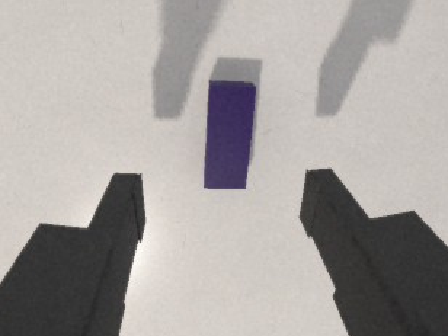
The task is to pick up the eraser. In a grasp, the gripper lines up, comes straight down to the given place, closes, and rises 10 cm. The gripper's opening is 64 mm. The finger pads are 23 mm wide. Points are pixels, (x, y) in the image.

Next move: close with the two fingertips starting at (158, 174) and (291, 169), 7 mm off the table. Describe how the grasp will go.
It's held firmly, and lifts cleanly.
